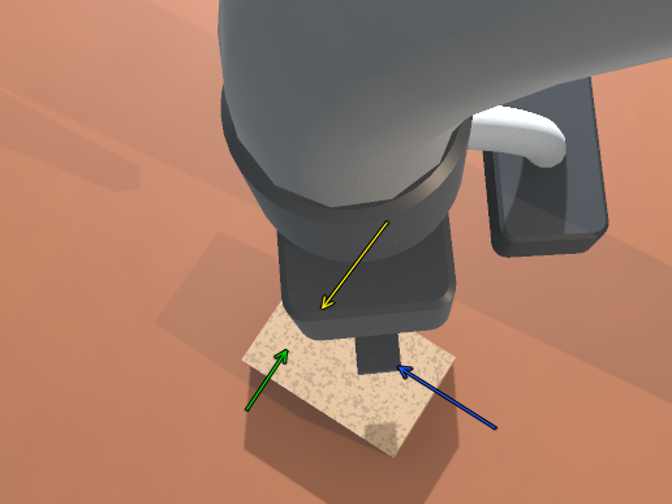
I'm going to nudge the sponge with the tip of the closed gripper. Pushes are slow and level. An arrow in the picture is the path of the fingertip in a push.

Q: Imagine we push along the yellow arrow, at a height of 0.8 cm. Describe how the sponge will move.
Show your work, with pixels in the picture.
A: The push goes from (387, 222) to (322, 307).
In the picture, it goes mostly down.
The center of mass is at (350, 361).
The push's line passes left of the center of mass.
Pushing down, left of the center of mass, turns it counterclockwise.
Answer: It slides, and turns counterclockwise by about 20° (seen from above).
